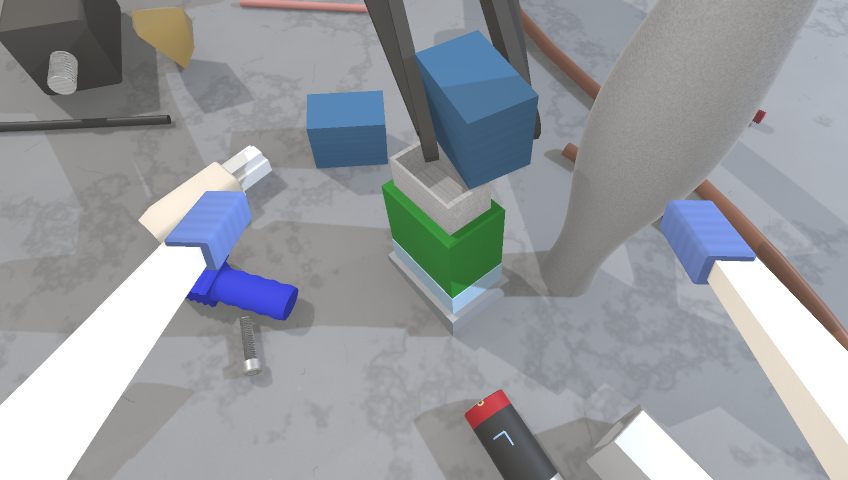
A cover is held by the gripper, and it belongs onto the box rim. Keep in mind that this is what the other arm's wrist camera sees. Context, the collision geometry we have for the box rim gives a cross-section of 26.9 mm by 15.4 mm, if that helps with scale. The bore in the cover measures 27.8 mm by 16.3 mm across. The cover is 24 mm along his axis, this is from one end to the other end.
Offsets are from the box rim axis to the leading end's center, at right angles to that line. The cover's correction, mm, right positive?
-10.4 mm

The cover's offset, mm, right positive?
10.4 mm

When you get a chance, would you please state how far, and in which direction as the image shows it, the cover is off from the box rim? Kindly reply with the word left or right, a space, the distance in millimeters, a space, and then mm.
right 10.4 mm

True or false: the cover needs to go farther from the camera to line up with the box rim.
False

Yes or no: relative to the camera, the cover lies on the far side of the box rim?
Yes

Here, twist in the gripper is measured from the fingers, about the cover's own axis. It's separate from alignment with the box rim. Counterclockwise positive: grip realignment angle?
-13°

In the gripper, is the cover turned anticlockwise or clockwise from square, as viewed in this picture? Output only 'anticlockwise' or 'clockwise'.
anticlockwise

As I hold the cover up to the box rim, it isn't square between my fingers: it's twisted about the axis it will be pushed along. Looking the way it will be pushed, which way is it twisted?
Counterclockwise

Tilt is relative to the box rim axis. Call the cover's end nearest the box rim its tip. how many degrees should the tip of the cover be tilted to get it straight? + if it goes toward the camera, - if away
+5°

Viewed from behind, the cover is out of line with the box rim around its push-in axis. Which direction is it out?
Clockwise

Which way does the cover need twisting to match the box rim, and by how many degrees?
Counterclockwise, 14°
